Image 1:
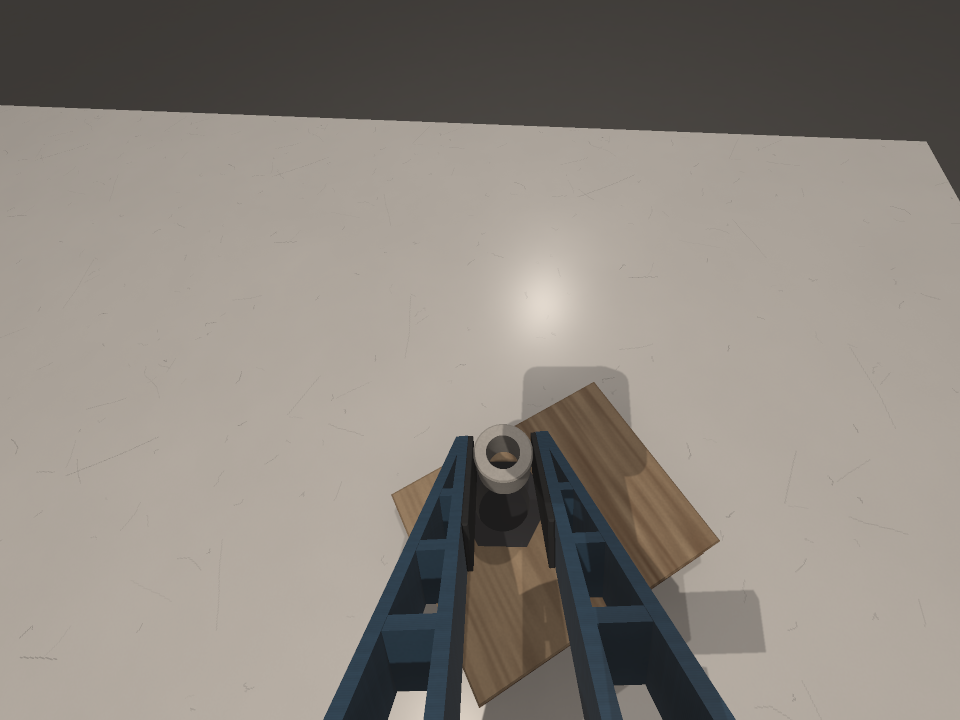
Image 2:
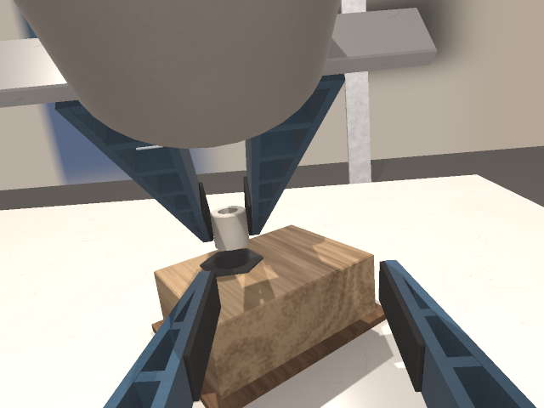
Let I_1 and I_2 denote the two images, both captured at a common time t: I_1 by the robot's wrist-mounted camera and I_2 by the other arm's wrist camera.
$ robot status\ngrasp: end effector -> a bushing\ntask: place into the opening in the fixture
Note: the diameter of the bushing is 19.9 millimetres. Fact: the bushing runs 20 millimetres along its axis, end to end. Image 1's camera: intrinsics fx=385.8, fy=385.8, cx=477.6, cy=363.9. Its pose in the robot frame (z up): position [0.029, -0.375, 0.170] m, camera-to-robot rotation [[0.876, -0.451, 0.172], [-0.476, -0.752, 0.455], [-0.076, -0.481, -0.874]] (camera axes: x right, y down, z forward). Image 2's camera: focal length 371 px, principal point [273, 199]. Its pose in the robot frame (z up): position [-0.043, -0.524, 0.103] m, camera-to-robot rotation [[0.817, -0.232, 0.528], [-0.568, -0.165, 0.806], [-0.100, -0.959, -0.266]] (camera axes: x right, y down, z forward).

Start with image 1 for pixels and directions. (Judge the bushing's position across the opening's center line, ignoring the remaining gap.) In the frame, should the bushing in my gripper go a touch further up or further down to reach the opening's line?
down

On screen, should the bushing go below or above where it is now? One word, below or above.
below
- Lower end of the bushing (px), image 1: [503, 466]
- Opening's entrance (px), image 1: [502, 501]
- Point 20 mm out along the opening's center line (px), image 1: [500, 491]
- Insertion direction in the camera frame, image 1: [0.08, 0.48, 0.87]
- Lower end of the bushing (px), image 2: [232, 243]
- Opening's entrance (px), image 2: [231, 260]
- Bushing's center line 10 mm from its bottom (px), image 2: [230, 227]
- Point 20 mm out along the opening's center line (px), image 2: [226, 226]
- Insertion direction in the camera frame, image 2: [0.10, 0.96, 0.27]
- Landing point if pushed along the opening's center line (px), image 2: [233, 252]
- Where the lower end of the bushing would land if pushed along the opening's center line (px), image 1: [504, 470]

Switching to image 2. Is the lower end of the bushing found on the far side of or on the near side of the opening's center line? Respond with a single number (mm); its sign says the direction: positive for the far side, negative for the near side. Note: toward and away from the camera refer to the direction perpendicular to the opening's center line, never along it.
12

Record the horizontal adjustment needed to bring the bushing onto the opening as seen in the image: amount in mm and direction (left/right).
2 mm left

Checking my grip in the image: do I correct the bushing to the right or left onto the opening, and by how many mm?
Left, 2 mm
